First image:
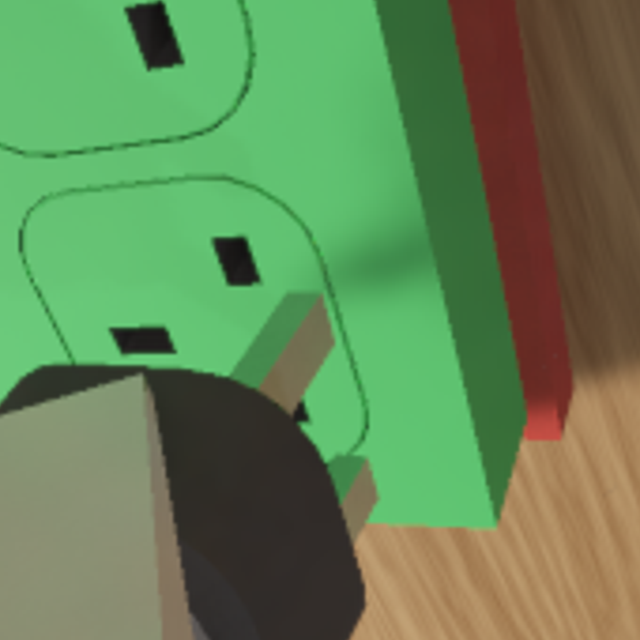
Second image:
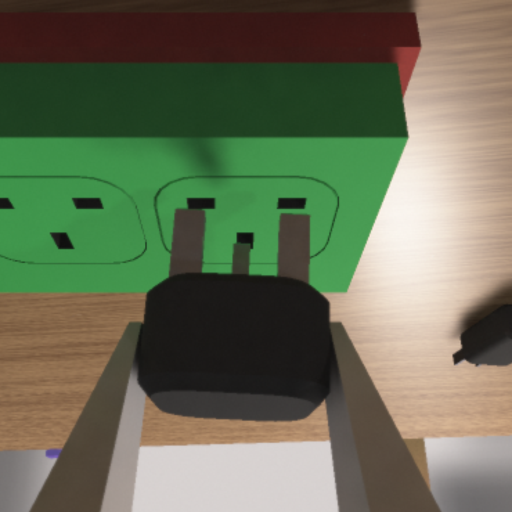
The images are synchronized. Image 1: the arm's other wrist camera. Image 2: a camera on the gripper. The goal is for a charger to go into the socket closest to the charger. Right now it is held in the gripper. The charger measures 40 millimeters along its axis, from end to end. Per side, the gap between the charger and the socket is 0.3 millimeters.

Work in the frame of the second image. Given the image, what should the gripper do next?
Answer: Swing the charger's tail end 3 deg right and 5 deg towards the camera, pivoting on its leading end. Shift the charger 0.9 mm right and 13.5 mm away from the camera. Then guide it straight in.
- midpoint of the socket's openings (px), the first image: (194, 338)
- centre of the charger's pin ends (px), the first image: (260, 393)
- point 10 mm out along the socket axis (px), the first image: (165, 392)
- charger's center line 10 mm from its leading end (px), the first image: (222, 451)
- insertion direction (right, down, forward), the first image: [0.37, -0.74, 0.57]
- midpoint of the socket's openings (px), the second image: (245, 225)
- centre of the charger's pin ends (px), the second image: (242, 235)
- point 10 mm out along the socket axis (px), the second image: (246, 259)
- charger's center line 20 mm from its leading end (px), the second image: (237, 318)
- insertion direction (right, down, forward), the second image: [0.00, -0.92, 0.39]
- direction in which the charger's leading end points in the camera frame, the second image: [0.05, -0.95, 0.30]
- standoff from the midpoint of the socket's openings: 11.6 mm
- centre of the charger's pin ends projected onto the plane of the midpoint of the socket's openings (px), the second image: (241, 193)
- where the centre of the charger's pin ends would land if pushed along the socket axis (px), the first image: (291, 327)
